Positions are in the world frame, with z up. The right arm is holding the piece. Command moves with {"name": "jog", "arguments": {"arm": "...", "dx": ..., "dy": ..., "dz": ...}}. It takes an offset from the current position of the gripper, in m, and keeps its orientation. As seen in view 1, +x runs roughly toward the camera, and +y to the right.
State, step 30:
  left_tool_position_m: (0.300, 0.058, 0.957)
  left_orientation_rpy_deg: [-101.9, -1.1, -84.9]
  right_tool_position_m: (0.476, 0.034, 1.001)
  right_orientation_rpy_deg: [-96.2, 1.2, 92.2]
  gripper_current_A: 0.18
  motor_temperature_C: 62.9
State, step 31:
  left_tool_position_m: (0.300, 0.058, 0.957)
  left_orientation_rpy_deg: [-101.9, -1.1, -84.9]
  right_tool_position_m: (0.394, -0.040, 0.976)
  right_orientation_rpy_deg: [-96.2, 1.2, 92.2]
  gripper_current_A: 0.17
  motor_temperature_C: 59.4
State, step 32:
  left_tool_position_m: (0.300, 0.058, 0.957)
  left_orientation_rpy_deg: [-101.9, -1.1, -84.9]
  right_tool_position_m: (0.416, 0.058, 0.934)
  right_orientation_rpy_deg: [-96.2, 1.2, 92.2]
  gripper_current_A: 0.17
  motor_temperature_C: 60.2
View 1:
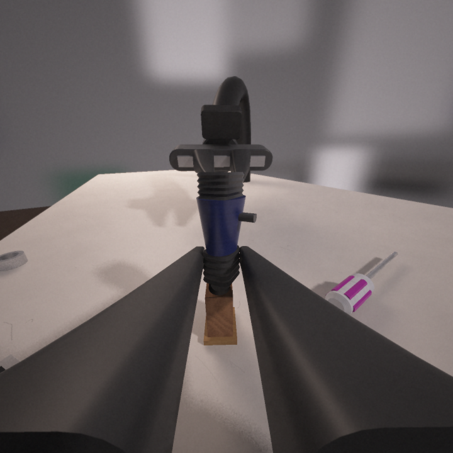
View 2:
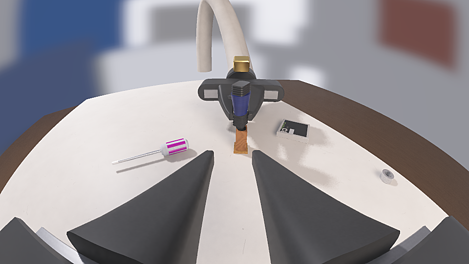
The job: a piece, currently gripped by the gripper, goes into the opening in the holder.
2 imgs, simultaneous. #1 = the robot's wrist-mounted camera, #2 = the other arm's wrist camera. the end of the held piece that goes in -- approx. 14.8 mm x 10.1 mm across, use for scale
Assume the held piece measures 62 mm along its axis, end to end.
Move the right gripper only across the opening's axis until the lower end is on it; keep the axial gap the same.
{"name": "jog", "arguments": {"arm": "right", "dx": -0.001, "dy": -0.002, "dz": 0.000}}
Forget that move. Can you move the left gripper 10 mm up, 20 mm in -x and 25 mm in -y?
{"name": "jog", "arguments": {"arm": "left", "dx": -0.020, "dy": -0.025, "dz": 0.010}}
